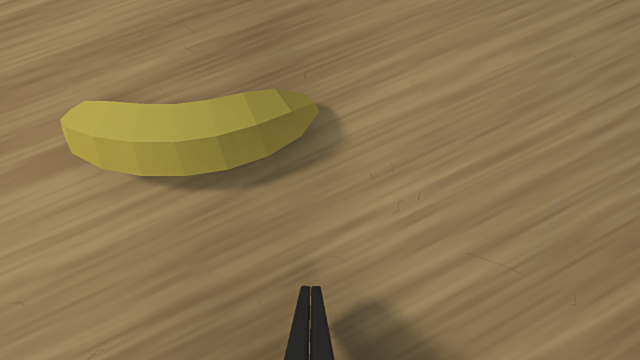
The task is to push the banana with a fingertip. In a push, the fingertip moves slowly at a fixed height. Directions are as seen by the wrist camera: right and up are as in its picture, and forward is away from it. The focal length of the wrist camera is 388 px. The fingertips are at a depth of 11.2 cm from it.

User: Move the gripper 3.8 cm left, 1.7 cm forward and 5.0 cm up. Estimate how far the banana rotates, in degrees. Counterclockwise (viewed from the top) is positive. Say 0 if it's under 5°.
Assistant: 7

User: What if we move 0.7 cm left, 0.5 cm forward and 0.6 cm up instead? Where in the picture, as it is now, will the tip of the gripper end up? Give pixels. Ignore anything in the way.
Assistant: (286, 277)

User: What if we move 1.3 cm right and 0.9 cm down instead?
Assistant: (353, 336)
